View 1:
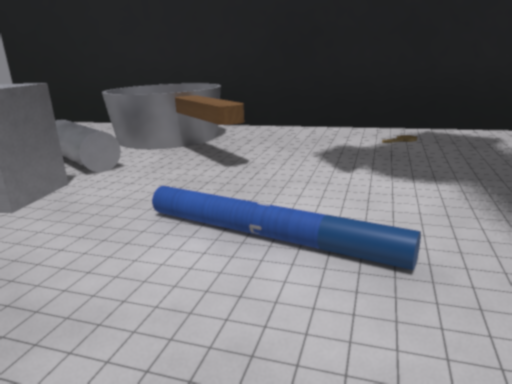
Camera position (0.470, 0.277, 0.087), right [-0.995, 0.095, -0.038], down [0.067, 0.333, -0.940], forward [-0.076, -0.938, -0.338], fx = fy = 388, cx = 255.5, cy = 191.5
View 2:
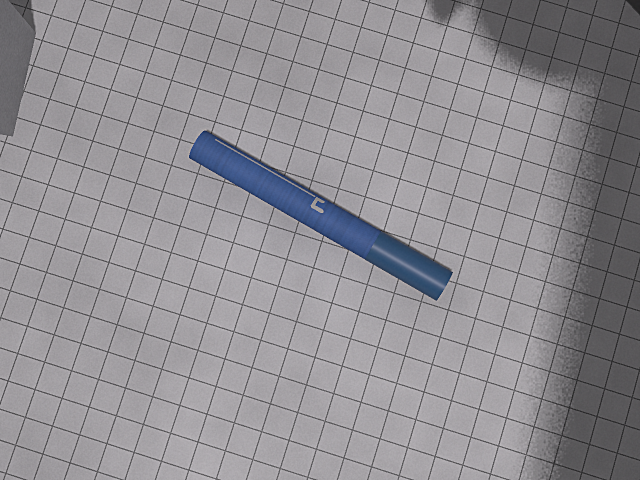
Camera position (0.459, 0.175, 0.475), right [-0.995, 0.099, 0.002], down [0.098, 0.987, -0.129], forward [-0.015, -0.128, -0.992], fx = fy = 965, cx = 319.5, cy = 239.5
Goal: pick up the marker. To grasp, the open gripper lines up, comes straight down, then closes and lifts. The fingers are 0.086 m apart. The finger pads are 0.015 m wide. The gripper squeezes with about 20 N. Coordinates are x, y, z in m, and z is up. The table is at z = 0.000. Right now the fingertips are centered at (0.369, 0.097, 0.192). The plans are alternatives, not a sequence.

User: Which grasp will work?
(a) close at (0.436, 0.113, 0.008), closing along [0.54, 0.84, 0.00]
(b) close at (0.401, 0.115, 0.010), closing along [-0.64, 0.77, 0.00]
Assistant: (a)

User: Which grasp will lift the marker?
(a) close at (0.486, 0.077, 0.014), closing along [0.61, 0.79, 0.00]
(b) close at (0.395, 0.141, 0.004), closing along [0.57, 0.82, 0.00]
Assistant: (b)

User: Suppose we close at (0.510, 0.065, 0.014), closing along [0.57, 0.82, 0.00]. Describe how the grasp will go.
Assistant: It slips out of the fingers as they lift.

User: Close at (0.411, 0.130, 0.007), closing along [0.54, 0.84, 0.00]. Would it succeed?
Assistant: Yes.

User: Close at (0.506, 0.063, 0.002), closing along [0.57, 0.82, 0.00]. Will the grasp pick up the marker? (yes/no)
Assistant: yes

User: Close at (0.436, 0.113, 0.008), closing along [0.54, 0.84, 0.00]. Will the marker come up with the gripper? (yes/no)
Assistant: yes

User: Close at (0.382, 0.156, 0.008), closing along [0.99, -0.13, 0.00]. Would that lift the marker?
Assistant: No.

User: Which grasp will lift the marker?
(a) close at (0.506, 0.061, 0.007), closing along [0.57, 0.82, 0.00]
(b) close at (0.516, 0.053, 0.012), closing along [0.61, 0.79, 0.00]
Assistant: (a)
